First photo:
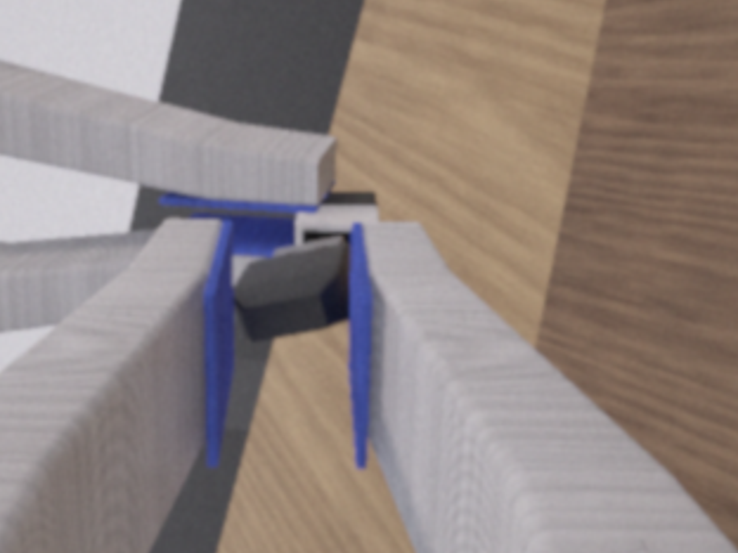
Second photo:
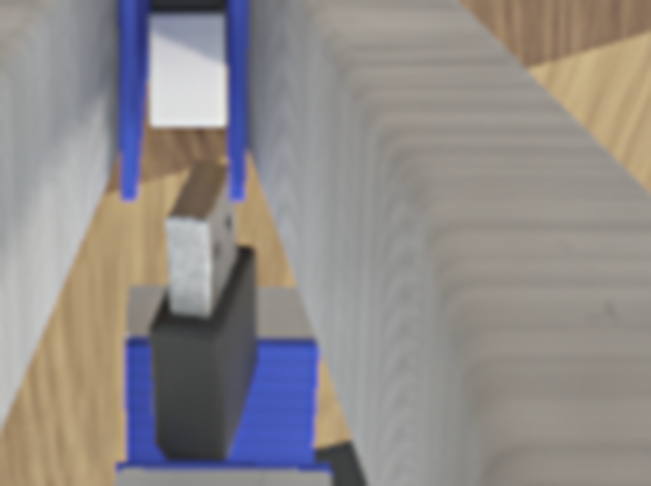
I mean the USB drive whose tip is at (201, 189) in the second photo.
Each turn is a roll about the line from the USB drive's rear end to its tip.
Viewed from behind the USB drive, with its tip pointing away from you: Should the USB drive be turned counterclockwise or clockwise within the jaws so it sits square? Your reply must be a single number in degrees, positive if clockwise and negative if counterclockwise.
14
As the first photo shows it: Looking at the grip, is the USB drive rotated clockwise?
no
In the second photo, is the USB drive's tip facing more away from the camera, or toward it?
toward
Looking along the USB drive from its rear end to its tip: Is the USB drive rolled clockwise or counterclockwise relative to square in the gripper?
counterclockwise
